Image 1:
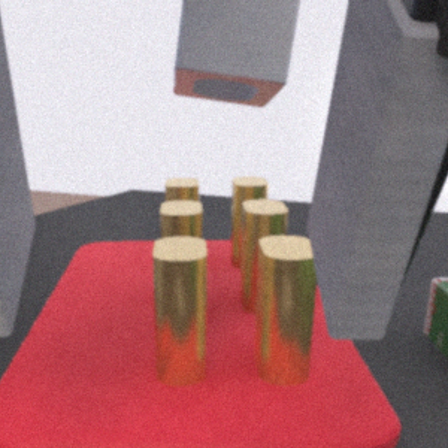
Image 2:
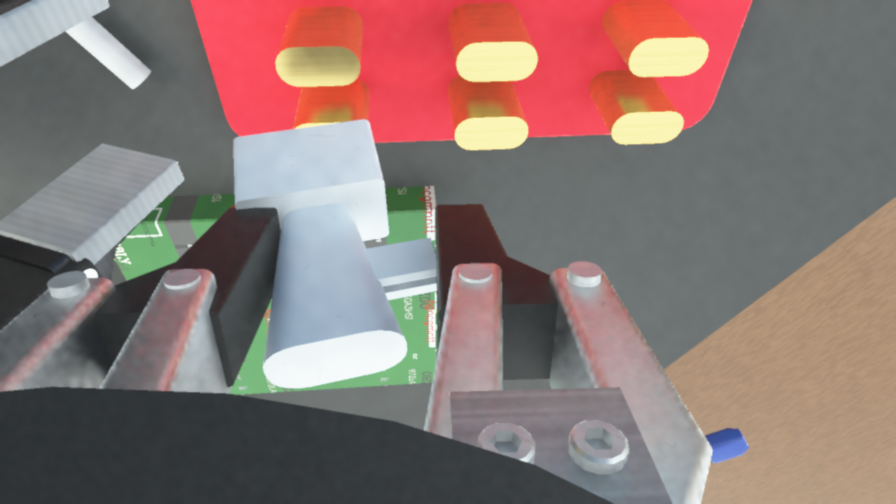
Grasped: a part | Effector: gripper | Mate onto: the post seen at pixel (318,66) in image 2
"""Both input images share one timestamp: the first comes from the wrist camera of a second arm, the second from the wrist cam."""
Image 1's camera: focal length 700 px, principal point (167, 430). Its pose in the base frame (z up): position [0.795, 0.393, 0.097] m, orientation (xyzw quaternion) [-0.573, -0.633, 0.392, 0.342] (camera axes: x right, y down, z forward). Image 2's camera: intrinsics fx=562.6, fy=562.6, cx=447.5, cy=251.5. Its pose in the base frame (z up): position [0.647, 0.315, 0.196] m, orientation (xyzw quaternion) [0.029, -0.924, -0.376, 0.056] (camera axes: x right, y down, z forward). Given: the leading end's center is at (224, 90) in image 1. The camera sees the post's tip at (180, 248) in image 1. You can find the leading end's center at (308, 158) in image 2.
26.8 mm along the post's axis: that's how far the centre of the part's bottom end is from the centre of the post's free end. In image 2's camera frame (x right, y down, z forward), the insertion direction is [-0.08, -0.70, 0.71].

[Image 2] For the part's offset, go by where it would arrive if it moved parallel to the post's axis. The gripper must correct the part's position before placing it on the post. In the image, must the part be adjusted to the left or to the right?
To the left
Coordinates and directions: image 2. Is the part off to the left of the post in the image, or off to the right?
It's off to the right.
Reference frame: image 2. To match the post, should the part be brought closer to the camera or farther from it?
Closer
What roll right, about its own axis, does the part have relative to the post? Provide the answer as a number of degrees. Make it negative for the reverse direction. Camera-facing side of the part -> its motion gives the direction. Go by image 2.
-1
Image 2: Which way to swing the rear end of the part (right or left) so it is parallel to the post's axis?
left
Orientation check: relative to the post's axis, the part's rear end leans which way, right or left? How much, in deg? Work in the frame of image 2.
11° right
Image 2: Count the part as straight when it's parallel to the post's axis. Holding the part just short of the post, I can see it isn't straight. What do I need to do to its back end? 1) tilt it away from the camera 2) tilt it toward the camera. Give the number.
2
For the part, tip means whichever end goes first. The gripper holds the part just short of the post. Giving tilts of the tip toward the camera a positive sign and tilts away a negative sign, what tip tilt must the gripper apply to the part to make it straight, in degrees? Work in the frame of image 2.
-5°
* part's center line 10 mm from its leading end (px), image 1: (233, 25)
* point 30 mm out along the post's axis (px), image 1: (178, 70)
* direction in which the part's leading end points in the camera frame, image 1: [-0.13, 0.94, 0.31]
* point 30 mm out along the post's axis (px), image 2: (306, 135)
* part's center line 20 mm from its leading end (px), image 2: (318, 228)
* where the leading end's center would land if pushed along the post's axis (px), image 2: (319, 96)
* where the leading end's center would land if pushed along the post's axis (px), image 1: (221, 248)
